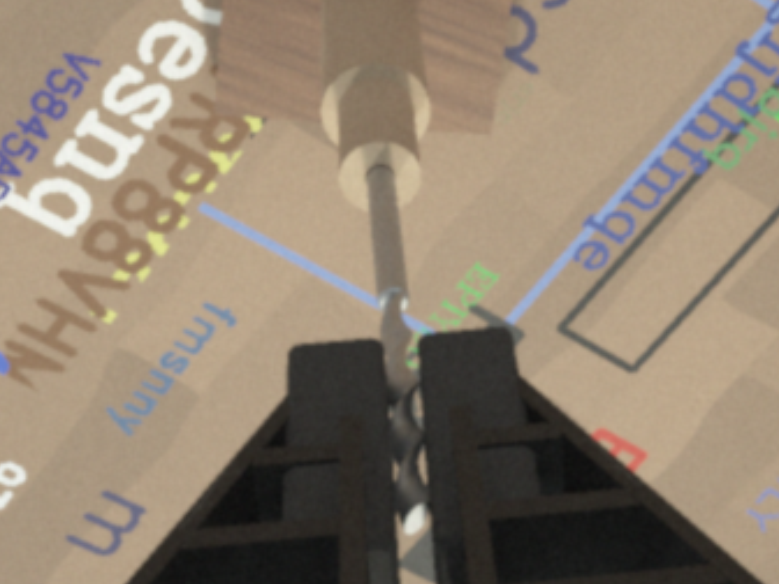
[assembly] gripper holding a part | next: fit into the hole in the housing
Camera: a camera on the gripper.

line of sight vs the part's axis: 28°
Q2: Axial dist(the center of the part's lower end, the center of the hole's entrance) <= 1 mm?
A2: yes
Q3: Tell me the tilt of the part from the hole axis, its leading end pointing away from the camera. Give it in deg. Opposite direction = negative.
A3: +3
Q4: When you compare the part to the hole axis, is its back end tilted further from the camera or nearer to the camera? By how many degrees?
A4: nearer, 3°
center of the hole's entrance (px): (380, 177)
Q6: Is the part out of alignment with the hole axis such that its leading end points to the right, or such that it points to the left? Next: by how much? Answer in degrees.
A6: left, 1°
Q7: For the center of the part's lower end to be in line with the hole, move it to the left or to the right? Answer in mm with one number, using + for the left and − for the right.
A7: 0.0
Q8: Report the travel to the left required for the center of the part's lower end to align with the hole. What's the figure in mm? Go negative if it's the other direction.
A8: 0.0
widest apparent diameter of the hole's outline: 30 px
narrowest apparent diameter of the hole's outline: 26 px
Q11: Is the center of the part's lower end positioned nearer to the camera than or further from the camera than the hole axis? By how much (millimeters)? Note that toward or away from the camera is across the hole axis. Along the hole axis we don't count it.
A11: nearer, 0.1 mm
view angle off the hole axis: 31°
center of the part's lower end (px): (380, 177)
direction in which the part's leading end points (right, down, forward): [-0.13, -0.40, 0.91]
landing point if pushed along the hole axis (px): (380, 176)
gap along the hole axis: 0.2 mm
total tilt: 3°
